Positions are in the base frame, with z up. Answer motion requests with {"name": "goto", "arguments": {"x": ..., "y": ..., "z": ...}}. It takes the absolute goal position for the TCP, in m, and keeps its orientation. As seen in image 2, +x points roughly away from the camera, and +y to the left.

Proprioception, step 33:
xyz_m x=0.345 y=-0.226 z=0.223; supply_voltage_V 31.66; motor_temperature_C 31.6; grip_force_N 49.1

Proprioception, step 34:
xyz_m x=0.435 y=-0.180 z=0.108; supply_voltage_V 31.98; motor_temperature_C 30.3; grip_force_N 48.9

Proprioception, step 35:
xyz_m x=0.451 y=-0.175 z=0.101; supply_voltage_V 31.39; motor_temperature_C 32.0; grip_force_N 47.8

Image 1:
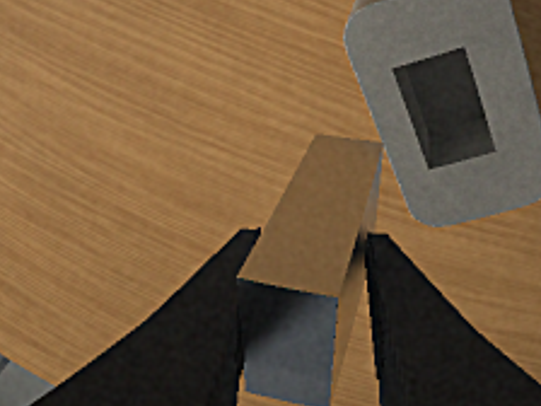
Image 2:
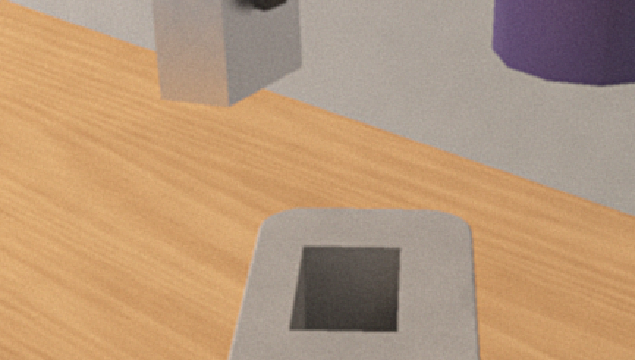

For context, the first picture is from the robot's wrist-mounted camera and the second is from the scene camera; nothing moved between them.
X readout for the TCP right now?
0.451

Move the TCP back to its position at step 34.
{"name": "goto", "arguments": {"x": 0.435, "y": -0.180, "z": 0.108}}

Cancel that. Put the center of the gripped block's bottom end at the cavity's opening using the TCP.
{"name": "goto", "arguments": {"x": 0.444, "y": -0.196, "z": 0.064}}

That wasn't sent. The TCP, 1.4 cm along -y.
{"name": "goto", "arguments": {"x": 0.451, "y": -0.189, "z": 0.101}}
